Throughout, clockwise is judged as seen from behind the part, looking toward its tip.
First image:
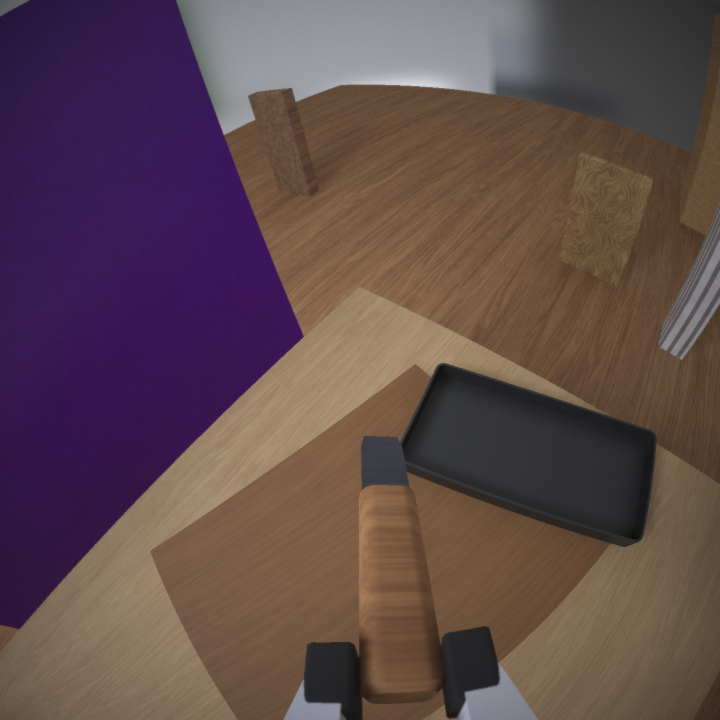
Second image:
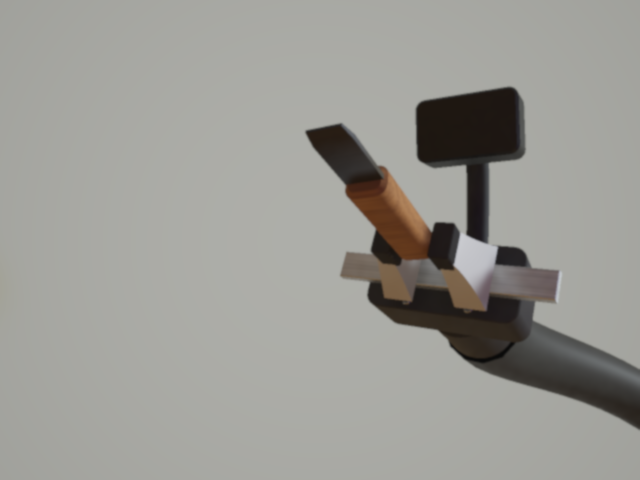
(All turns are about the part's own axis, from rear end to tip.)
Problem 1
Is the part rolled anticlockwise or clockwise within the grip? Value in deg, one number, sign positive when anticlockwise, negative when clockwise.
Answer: -10
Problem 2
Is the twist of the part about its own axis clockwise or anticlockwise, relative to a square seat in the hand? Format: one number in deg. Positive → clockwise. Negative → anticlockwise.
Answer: 10
